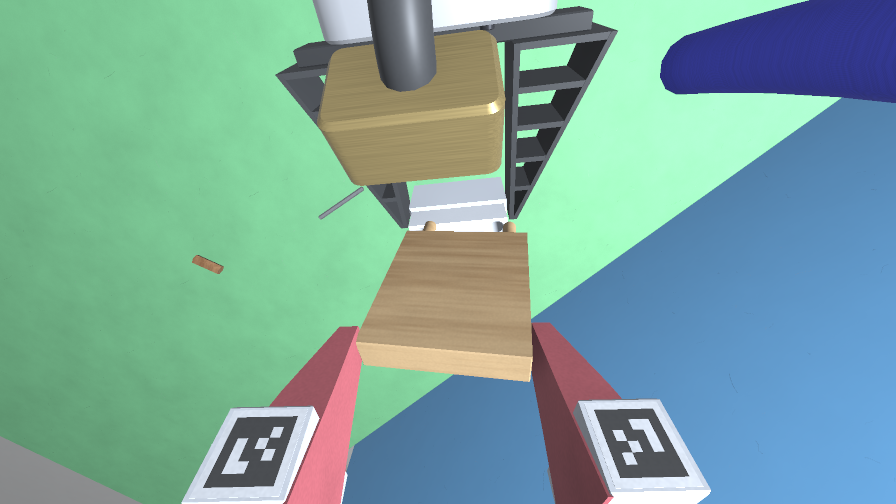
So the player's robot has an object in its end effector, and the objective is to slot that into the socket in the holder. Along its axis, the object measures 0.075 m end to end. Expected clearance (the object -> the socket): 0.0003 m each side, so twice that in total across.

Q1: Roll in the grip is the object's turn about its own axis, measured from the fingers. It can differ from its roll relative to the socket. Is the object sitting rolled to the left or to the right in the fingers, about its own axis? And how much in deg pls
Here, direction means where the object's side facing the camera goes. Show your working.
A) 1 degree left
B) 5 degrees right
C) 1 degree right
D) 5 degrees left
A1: Across its leading end, its midline runs from [425, 225] to [515, 226]
Square in the fingers, that would run from [425, 222] to [515, 229]
So it's rolled about 5° to the left
=> D
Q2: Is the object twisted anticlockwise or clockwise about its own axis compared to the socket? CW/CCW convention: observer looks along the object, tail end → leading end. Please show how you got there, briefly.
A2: Across its leading end, its midline runs from [425, 225] to [515, 226]
Matched to the socket, that would run from [425, 226] to [515, 225]
So it's rolled about 2° clockwise
=> clockwise
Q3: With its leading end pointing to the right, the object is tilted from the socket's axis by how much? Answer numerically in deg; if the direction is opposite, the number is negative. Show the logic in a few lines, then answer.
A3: Leading end at [469, 225]
50 mm back along its center line: [453, 301]
If it were straight, that would be at [473, 301]
The difference has a component of 20.1 px to the left
At about 2.83 px/mm, that's 20.1 / 2.83 = 7.1 mm
Its tail end leans asin(7.1 / 50) = 8° that way, so its leading end points to the right
=> 8
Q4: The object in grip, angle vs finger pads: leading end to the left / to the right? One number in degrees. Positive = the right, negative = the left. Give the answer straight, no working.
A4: 11
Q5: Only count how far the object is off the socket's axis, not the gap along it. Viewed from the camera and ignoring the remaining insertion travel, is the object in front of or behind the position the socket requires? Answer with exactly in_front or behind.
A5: in_front
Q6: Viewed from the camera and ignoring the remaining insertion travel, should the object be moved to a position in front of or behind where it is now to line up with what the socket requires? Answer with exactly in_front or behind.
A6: behind
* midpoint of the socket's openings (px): [458, 231]
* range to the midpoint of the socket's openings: 16.0 cm
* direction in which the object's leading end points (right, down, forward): [0.17, -0.61, 0.77]
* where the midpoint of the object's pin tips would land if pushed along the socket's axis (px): [469, 222]
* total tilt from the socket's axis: 8 degrees
